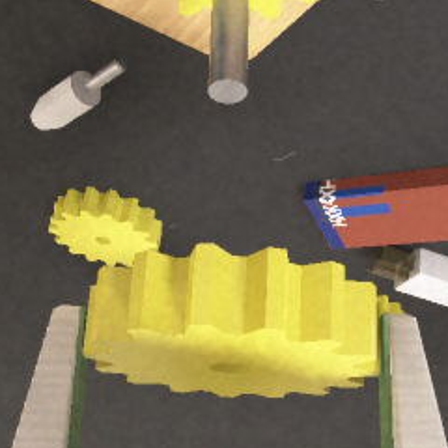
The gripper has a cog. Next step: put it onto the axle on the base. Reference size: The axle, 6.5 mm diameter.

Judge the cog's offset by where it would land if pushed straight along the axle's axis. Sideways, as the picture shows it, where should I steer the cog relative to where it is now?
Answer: Further left

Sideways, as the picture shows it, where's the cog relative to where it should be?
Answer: Too far right

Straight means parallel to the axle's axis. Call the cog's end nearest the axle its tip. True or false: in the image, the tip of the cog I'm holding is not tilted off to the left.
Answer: True

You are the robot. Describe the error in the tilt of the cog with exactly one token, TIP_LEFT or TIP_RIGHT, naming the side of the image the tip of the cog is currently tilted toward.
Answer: TIP_RIGHT

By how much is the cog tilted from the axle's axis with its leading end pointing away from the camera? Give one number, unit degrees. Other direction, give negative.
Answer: -0.1

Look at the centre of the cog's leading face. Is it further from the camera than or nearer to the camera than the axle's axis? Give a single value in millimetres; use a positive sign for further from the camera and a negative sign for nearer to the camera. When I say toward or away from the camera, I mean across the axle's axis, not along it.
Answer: +7

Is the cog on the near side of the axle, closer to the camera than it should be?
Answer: No

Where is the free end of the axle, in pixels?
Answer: (227, 91)

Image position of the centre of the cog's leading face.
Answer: (234, 301)

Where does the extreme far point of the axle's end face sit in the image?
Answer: (227, 103)

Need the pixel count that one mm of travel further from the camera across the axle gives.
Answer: 3.7

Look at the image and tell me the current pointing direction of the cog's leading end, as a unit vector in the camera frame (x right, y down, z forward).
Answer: [0.06, -0.95, 0.29]

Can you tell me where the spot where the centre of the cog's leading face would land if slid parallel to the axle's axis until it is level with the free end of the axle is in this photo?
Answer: (239, 115)

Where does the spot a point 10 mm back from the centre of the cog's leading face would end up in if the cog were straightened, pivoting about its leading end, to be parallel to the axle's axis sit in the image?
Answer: (232, 362)
